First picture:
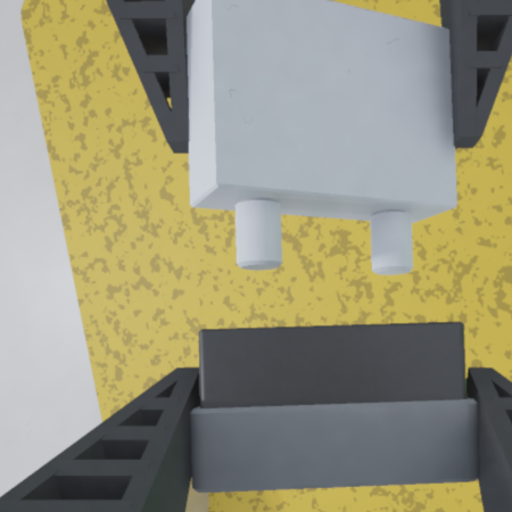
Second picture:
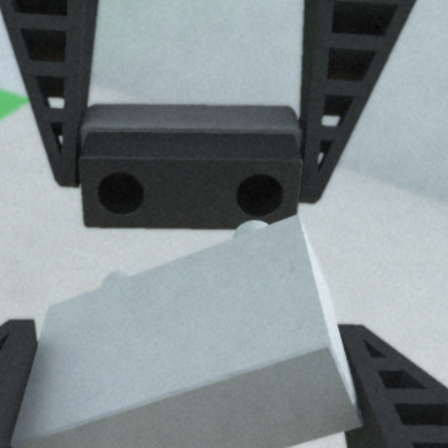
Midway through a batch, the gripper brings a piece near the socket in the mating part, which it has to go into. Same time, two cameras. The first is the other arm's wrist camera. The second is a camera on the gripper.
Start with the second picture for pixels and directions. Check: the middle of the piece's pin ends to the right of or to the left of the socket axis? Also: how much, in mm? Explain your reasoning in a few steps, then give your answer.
Leading end at (186, 262), socket at (189, 195)
Gap along the axis ≈ 10.4 mm
Pushed straight in, it lands at (186, 233)
Its miss has a component of 2.6 px to the left
Scale that way ≈ 5.37 px/mm
Offset = 2.6 / 5.37 = 0.5 mm
Answer: 0.5 mm left

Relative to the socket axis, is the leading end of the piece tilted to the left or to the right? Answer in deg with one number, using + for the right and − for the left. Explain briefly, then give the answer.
Leading end at (186, 262)
30 mm back along its center line: (184, 371)
If it were straight, that would be at (184, 371)
The difference has a component of 0.0 px to the right
At about 6.93 px/mm, that's 0.0 / 6.93 = 0.0 mm
Its back end leans asin(0.0 / 30) = 0° that way
Answer: 0

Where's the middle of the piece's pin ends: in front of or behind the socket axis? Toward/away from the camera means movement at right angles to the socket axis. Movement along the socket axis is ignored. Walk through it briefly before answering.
The second picture: leading end at (186, 262), socket at (189, 195)
The first picture: leading end at (329, 270), socket at (330, 327)
Let g be the gap along the axis, d the offset away from the second picture's camera, and s the offset to the right in the second picture
s ≈ -0.5 mm
In the second picture it looks 11.7 mm out along the axis: 0.44 g + 0.9 d = 11.7
In the first picture it looks 9.9 mm out along the axis: 1.0 g - 0.06 d = 9.9
Solving: g = 10.4 mm, d = 7.9 mm
Answer: behind

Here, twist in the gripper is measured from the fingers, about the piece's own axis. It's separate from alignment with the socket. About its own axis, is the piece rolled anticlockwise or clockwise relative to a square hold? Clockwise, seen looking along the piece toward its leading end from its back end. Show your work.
Across its leading end, its midline runs from (104, 292) to (273, 230)
Square in the fingers, that would run from (95, 261) to (278, 263)
So it's rolled about 24° anticlockwise
Answer: anticlockwise

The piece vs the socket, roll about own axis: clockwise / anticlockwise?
anticlockwise
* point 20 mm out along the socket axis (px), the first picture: (326, 203)
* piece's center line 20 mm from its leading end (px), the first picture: (325, 154)
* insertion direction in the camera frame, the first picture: [0.03, 1.00, -0.03]
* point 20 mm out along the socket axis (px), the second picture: (189, 251)
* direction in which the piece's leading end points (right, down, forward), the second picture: [0.02, -0.57, 0.82]
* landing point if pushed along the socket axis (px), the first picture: (331, 330)
